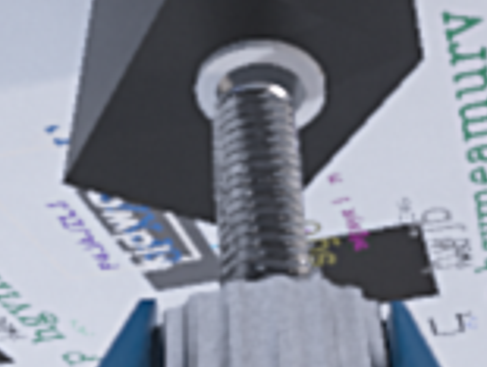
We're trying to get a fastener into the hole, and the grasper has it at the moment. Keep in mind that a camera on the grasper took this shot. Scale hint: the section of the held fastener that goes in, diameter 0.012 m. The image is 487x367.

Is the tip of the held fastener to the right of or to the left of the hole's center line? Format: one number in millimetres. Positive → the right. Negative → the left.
-1.1

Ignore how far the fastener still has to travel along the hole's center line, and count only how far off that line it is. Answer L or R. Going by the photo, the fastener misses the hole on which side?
L

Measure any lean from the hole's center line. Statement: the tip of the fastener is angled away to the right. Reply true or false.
false

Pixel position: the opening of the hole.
[261, 94]

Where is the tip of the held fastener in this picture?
[253, 107]

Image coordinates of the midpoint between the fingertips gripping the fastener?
[273, 318]

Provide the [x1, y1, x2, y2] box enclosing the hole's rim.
[215, 62, 305, 123]

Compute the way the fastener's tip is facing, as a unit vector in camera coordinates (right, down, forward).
[-0.11, -0.82, 0.56]

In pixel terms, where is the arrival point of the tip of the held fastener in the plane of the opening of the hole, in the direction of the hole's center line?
[253, 94]
